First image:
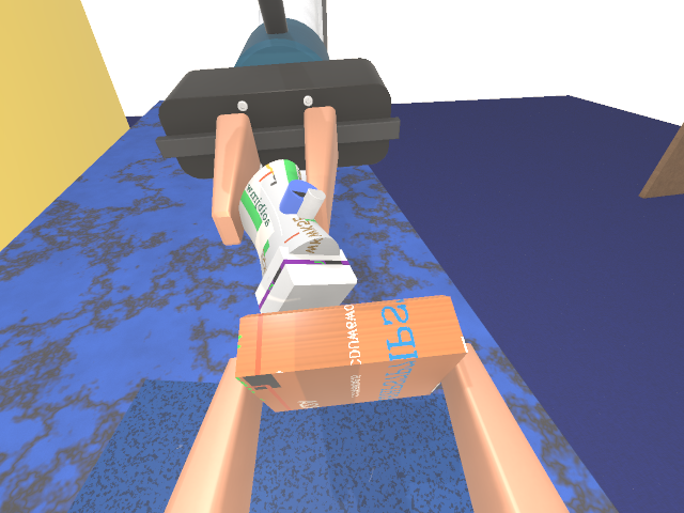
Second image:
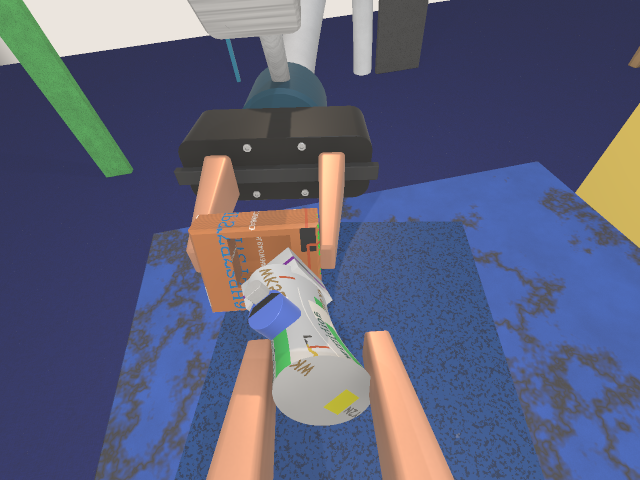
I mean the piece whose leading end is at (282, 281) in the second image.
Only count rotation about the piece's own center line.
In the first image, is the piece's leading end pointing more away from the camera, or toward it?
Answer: Toward

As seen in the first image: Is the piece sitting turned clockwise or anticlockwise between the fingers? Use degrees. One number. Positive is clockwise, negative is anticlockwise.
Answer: 32

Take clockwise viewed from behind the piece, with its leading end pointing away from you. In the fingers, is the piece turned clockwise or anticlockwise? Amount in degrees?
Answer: Anticlockwise, 32°

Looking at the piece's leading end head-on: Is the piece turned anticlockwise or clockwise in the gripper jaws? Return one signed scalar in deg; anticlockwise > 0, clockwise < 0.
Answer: -32

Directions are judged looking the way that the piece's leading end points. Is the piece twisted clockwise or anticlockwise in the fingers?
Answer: Anticlockwise
